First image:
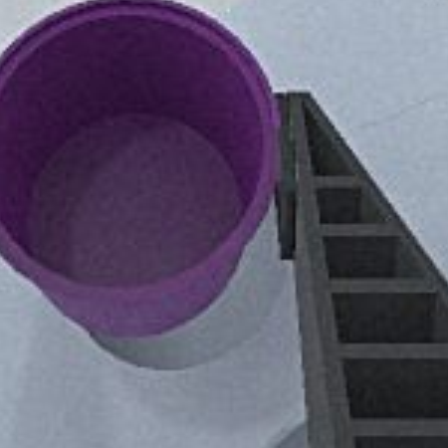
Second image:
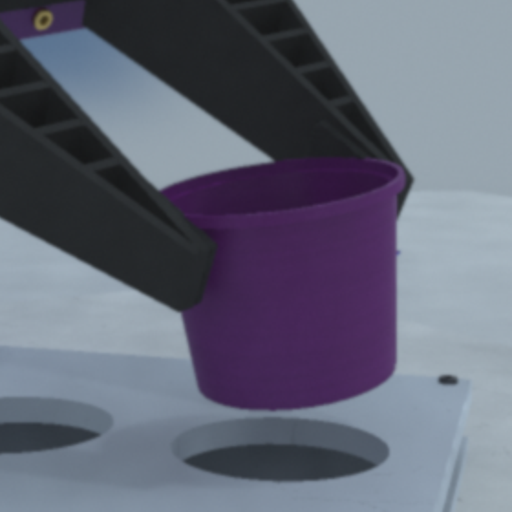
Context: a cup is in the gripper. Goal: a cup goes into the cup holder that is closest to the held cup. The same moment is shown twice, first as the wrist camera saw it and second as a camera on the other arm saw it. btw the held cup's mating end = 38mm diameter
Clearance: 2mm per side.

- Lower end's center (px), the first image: [135, 217]
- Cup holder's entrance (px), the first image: [174, 242]
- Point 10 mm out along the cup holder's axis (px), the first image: [162, 223]
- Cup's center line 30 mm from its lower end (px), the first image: [125, 151]
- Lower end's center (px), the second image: [296, 372]
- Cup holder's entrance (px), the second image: [280, 446]
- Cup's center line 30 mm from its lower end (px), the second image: [278, 216]
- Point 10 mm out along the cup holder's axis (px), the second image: [281, 396]
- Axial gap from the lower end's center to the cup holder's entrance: 14.1 mm
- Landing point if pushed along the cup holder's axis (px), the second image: [294, 442]
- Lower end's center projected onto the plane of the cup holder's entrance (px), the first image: [152, 243]
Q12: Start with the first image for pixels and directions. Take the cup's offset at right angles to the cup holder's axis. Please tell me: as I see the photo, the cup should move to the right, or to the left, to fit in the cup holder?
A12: To the right
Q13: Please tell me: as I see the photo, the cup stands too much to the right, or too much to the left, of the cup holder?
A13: Too much to the left
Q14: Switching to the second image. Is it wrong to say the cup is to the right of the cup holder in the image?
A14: No
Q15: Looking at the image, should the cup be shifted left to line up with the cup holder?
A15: Yes
